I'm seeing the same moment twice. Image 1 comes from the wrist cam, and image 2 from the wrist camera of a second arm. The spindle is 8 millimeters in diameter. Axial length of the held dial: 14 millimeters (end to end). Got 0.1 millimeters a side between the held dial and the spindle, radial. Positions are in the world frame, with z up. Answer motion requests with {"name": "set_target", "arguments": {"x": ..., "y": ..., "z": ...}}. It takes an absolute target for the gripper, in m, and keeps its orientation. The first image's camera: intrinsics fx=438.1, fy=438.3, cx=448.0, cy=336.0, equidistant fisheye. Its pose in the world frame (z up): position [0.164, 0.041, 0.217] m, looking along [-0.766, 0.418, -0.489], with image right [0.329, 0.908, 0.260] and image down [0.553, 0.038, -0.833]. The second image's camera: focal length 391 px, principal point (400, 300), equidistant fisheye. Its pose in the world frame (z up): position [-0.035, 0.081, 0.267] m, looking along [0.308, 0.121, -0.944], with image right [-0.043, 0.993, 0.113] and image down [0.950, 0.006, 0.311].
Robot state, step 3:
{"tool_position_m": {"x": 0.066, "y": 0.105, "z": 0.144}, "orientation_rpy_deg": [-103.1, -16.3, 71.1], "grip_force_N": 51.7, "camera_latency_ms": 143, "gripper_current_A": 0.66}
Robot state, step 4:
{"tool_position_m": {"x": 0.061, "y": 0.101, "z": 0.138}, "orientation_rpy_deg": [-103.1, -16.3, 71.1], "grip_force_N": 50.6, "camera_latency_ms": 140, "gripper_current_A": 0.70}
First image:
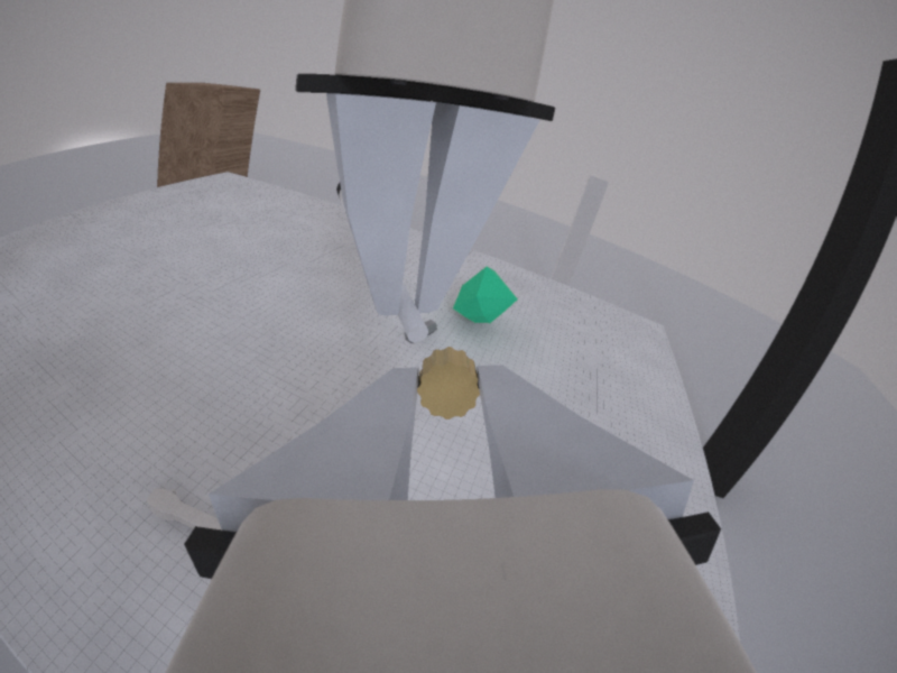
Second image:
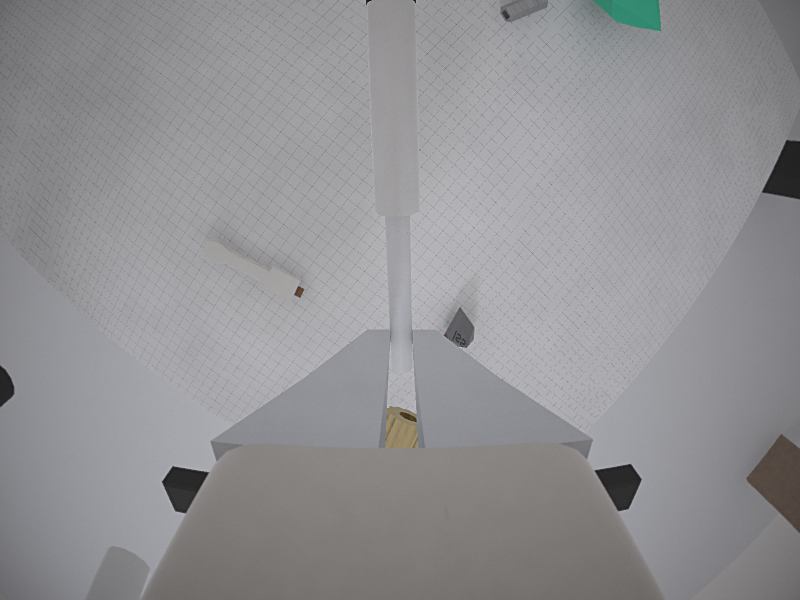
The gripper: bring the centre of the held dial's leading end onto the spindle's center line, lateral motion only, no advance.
{"name": "set_target", "arguments": {"x": 0.061, "y": 0.099, "z": 0.135}}
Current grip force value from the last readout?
50.6 N
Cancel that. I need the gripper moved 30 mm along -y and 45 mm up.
{"name": "set_target", "arguments": {"x": 0.061, "y": 0.071, "z": 0.183}}
